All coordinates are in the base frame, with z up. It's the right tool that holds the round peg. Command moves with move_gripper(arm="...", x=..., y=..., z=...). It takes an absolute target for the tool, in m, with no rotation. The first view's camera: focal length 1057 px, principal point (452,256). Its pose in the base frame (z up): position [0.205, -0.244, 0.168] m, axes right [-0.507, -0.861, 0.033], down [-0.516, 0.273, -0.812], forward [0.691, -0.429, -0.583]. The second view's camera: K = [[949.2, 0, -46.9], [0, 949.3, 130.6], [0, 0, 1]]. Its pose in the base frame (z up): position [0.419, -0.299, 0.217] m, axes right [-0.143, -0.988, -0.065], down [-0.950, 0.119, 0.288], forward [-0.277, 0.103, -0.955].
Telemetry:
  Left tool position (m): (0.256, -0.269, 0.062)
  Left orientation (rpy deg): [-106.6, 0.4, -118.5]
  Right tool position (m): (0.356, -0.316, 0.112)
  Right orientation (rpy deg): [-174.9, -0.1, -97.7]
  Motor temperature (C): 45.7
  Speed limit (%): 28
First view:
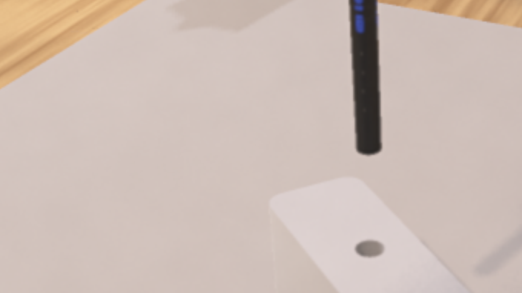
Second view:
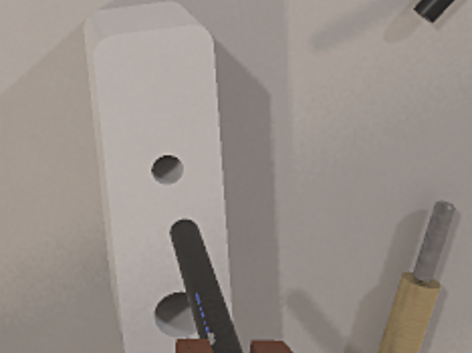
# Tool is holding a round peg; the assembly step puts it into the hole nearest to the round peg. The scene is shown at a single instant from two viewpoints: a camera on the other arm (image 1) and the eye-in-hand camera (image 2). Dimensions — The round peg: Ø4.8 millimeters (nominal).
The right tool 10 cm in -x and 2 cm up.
move_gripper(arm="right", x=0.256, y=-0.316, z=0.132)
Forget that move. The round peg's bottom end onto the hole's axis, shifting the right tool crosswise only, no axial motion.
move_gripper(arm="right", x=0.358, y=-0.317, z=0.112)
